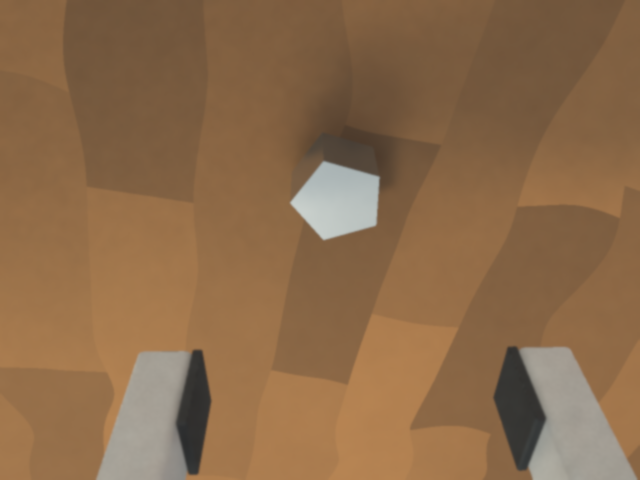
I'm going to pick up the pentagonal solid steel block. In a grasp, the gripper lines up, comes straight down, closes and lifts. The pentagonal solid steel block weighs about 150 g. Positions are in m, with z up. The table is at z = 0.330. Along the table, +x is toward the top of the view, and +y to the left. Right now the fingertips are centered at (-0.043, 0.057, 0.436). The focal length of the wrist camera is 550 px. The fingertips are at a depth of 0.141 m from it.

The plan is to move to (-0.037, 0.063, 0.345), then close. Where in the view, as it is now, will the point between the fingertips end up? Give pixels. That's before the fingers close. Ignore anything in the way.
(321, 177)

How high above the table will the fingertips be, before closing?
0.015 m

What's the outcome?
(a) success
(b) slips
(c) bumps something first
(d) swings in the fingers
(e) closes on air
a
